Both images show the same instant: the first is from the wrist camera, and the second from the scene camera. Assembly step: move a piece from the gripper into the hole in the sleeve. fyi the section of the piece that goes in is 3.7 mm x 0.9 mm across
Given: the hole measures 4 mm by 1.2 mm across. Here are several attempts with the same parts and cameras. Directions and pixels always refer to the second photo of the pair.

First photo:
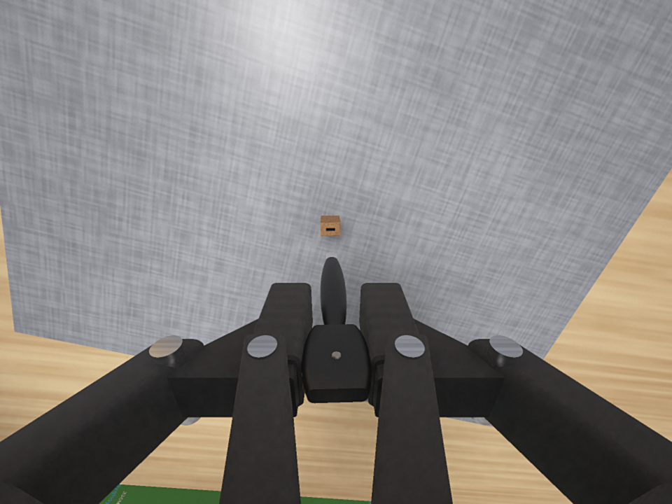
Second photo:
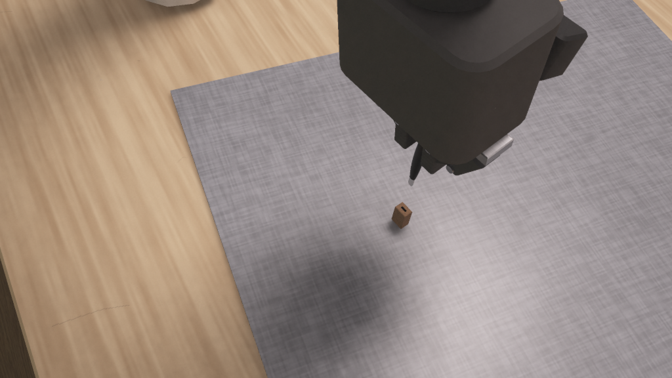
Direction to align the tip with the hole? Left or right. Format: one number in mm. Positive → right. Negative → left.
0.7

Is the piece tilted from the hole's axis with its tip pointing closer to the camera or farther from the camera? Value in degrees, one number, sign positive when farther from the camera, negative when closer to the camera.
0
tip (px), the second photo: x=410, y=185
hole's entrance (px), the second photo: x=403, y=209

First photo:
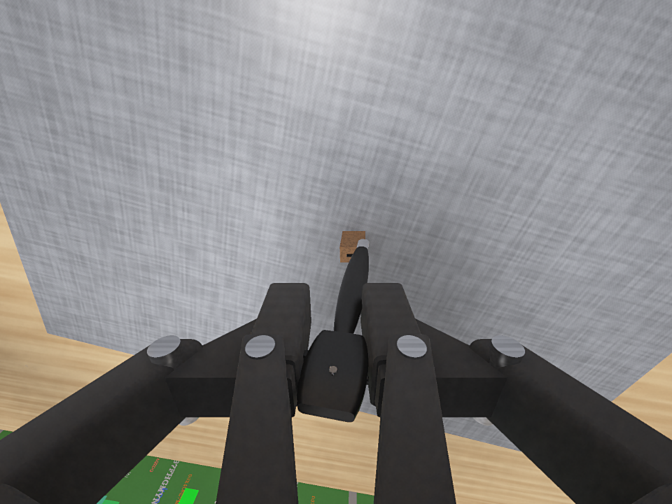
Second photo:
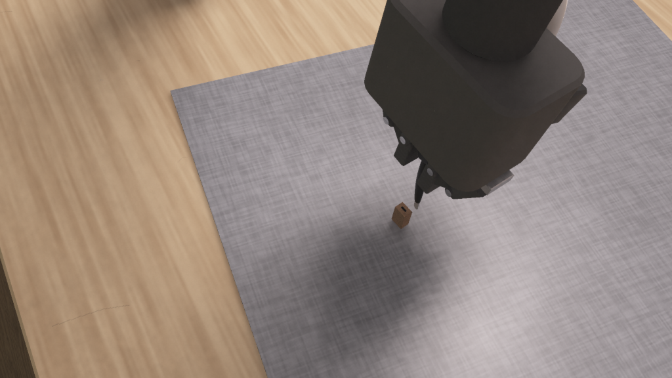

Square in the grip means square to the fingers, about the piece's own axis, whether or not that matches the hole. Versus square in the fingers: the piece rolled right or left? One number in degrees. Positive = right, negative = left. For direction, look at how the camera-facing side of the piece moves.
0

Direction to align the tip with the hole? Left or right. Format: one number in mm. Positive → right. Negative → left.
-6.9

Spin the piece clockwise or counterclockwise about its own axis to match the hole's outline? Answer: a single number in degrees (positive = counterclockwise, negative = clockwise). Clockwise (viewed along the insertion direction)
2

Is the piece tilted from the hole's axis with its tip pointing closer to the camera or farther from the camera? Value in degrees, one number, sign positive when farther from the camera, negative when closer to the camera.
-2
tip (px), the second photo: x=415, y=208
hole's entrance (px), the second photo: x=403, y=209
